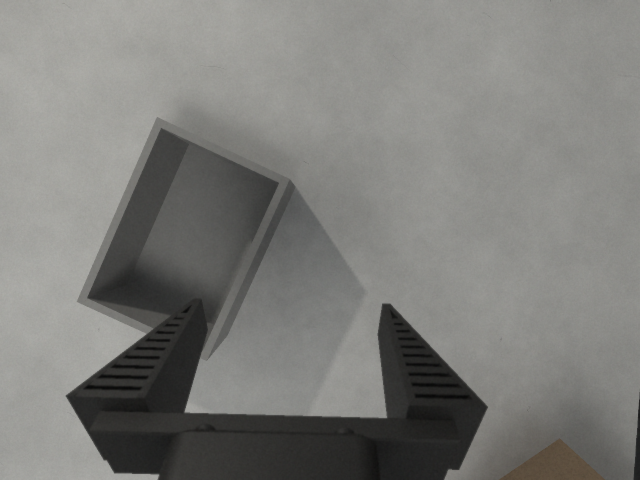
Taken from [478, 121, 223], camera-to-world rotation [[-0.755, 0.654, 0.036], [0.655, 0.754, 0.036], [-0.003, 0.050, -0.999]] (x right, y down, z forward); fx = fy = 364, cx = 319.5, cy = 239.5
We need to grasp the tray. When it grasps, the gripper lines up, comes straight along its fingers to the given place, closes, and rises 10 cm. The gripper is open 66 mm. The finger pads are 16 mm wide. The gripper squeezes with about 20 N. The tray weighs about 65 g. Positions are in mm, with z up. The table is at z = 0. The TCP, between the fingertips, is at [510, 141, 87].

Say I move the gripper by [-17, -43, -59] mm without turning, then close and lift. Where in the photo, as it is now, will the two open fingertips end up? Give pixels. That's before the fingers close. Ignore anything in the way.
[209, 205] and [333, 208]

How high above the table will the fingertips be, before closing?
28 mm

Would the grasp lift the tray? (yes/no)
yes
